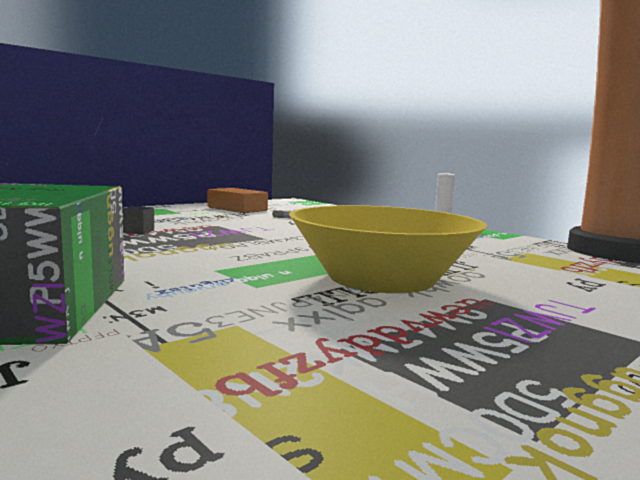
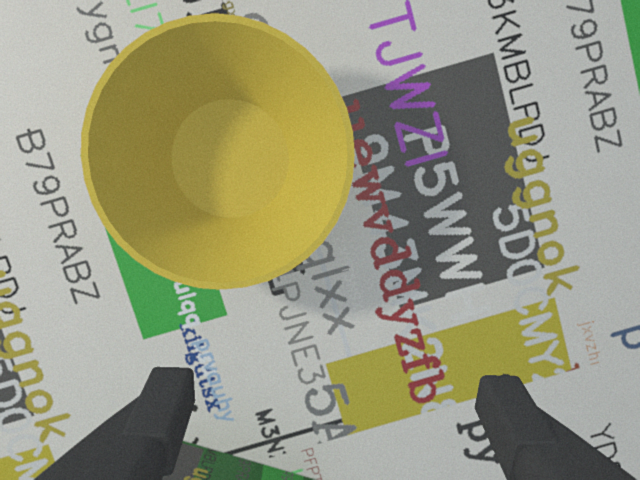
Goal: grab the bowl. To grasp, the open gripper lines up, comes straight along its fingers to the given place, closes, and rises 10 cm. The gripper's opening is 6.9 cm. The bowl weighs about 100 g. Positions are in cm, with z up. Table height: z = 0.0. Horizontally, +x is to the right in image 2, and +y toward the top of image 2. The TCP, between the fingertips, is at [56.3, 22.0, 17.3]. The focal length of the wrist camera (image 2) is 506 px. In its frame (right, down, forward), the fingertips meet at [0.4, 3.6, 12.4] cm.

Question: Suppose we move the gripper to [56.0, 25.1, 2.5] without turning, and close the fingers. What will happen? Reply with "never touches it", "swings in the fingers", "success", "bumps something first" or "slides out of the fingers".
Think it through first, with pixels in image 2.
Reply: Open fingertips: [247, 214] and [378, 219]
Their height above the table: 2.5 cm
Way in: clear.
The fingers overlap it by 1.9 cm from their tips.
Width at the pads: 2.3 cm
Once gripped, the pads press on it about 25° from head-on.
Weight: about 100 g
Center of mass: [226, 158]
That's more twist than the pads can resist.
Answer: swings in the fingers

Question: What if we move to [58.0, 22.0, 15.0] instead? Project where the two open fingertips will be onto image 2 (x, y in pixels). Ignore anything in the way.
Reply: [270, 353] and [506, 359]
